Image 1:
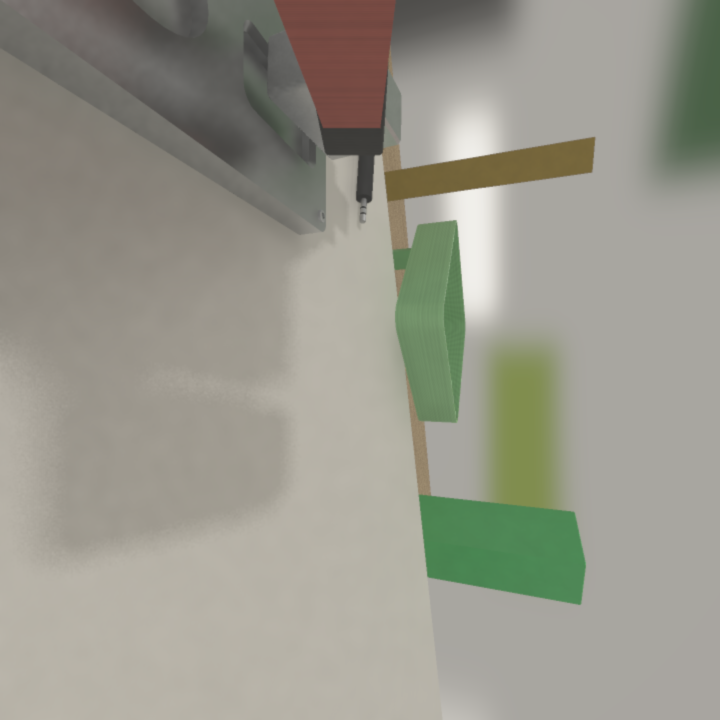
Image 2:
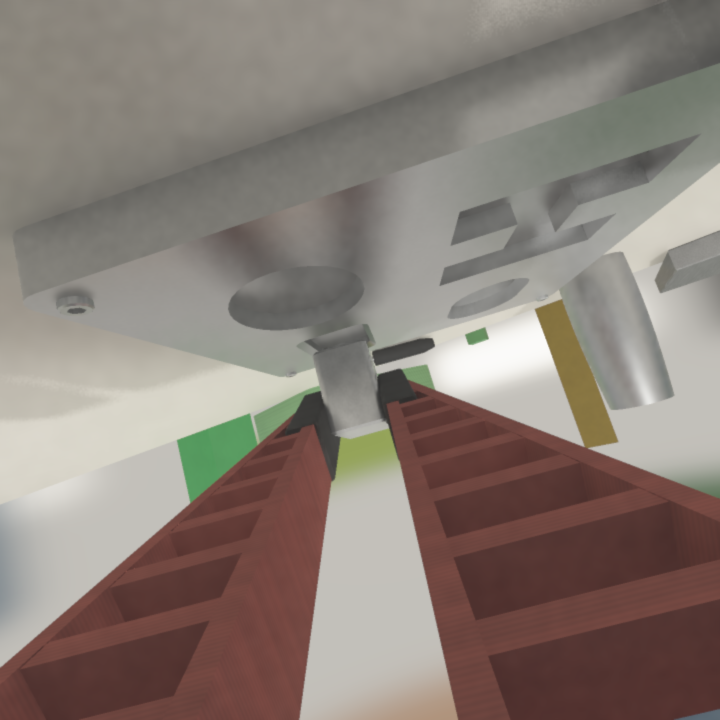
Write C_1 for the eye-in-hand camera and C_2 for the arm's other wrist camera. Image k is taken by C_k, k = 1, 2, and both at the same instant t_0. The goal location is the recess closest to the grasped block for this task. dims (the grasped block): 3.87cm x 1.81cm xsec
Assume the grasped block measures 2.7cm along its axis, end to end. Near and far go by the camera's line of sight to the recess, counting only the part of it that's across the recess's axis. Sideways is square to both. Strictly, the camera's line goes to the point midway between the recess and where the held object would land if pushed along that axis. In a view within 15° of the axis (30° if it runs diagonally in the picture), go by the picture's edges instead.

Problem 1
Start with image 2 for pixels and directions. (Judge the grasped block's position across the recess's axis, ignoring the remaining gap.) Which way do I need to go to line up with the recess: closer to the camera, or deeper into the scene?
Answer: Closer to the camera.
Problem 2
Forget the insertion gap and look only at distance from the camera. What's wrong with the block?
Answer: Too far from the camera.
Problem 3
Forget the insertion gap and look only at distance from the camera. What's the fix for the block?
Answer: Move it toward the camera.
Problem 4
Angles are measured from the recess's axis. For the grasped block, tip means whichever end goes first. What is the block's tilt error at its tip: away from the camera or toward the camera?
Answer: The tip is off by 5° away from the camera.
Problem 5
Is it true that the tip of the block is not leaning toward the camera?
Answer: Yes
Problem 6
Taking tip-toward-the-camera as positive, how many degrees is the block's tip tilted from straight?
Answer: -5 degrees
